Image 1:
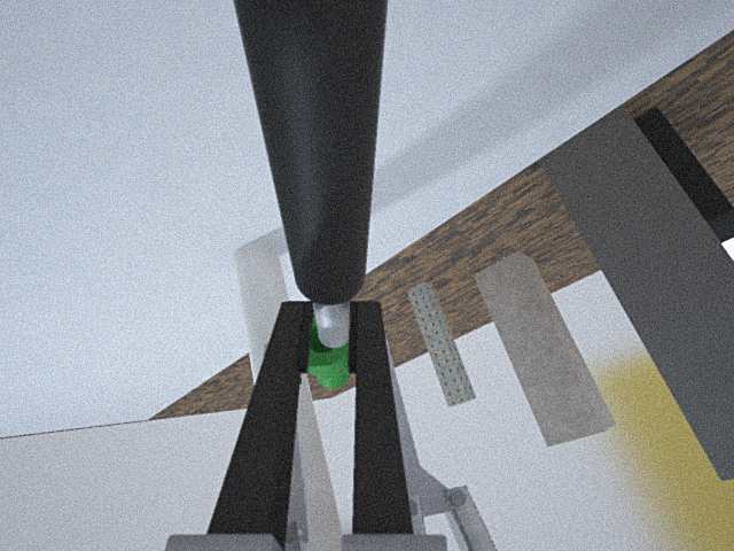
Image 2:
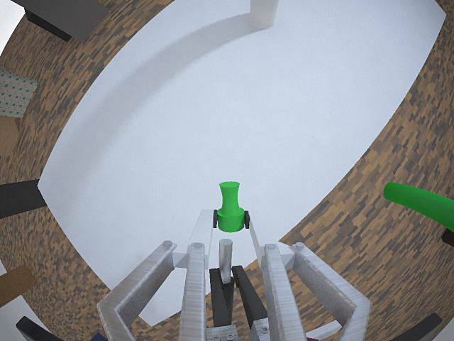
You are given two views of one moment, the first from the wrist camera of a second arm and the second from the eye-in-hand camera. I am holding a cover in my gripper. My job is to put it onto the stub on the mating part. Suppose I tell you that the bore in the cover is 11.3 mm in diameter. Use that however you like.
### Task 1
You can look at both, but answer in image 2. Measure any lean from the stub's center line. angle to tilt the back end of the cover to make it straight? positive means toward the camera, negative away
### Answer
-5°
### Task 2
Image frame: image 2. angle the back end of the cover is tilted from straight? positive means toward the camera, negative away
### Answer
+5°
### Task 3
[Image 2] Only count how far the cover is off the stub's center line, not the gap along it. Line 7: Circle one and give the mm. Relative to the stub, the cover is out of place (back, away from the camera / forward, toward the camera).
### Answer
Back, away from the camera, 4 mm
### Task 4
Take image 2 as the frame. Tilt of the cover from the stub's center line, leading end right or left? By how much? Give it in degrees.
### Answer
4° right
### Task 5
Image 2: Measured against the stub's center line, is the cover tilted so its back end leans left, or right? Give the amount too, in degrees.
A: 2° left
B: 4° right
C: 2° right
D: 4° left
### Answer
D
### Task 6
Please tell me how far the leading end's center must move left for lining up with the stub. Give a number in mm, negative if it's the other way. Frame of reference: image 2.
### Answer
4
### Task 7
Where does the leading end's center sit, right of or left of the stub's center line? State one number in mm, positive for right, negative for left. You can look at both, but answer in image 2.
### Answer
4
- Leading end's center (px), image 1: [323, 338]
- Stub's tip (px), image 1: [334, 332]
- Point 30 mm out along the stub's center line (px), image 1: [336, 361]
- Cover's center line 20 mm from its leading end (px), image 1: [329, 359]
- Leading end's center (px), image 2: [231, 225]
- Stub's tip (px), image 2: [225, 241]
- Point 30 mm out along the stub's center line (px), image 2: [227, 205]
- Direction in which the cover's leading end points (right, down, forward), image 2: [0.05, 0.97, 0.22]
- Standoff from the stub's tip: 12 mm
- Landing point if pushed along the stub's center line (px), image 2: [230, 239]
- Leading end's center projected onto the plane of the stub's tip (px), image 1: [321, 325]
